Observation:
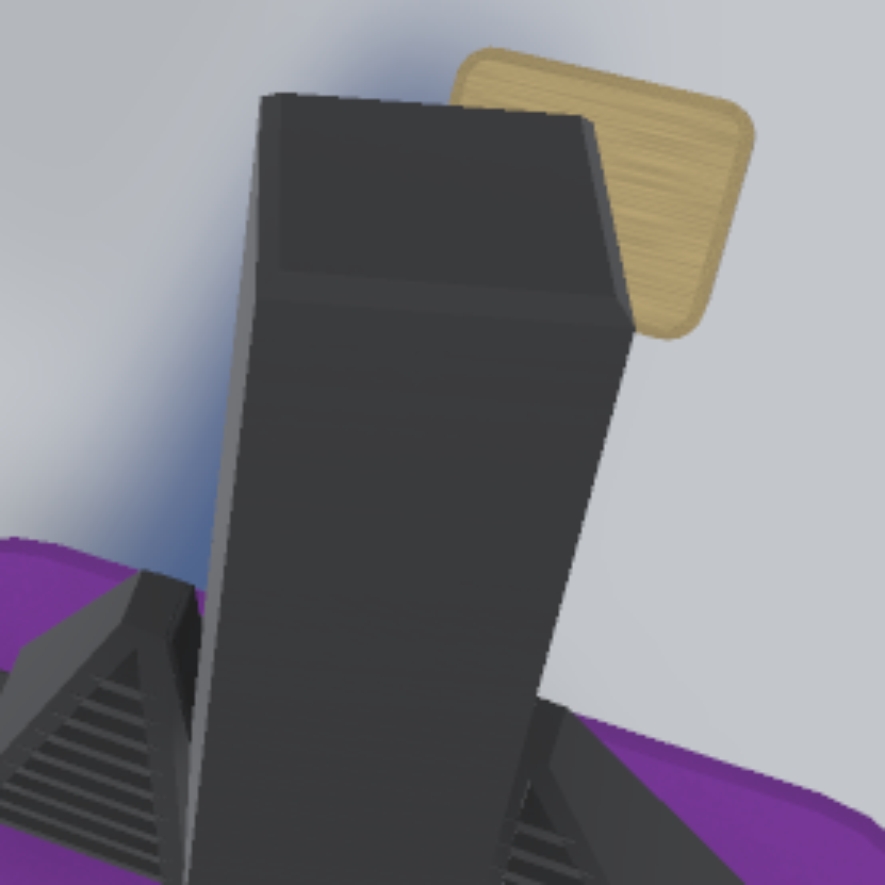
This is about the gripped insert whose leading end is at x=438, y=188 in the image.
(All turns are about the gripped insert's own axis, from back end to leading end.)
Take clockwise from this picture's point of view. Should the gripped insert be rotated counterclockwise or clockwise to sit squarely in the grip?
clockwise
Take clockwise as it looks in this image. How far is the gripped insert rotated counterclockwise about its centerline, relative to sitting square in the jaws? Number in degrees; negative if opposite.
+19
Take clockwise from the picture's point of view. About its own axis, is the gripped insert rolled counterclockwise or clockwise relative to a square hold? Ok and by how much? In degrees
counterclockwise, 19°
